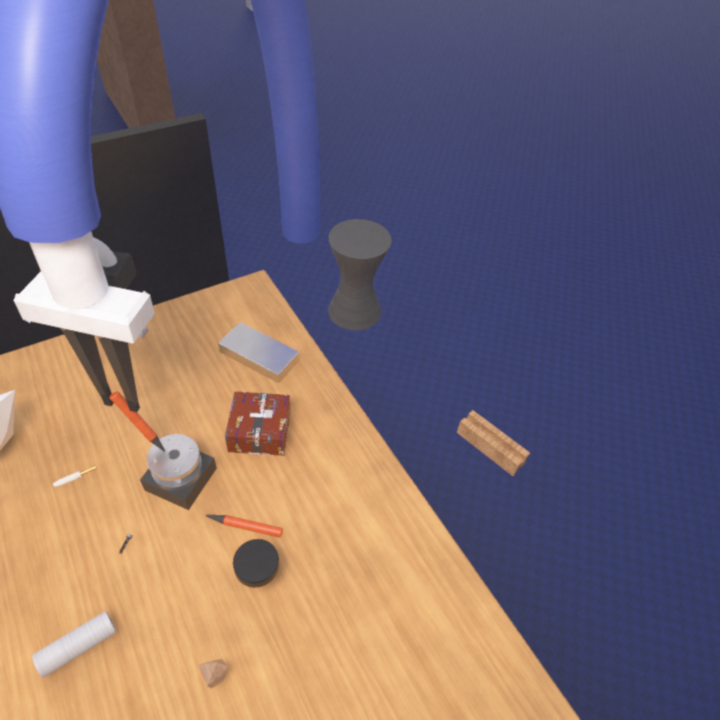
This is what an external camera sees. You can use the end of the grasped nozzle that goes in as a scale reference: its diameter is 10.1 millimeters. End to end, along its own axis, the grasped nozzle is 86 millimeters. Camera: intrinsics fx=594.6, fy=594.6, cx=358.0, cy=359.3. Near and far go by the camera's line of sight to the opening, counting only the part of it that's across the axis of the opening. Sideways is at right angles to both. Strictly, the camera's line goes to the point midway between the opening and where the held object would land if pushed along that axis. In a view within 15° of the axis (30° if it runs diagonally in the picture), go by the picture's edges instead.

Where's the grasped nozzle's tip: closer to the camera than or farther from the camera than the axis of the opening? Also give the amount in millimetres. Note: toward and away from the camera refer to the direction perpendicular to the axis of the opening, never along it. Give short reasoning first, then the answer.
Tip at [164, 451], opening at [174, 454]
Gap along the axis ≈ 0.7 mm
Pushed straight in, it lands at [165, 451]
Its miss has a component of 5.8 px farther from the camera
Scale that way ≈ 0.77 px/mm
Offset = 5.8 / 0.77 = 7.5 mm
Final answer: Farther, 7.5 mm

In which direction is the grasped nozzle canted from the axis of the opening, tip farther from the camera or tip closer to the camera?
Closer
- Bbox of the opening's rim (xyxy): [167, 449, 180, 459]
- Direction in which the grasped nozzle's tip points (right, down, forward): [0.44, 0.75, 0.50]
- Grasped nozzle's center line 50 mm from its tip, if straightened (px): [155, 425]
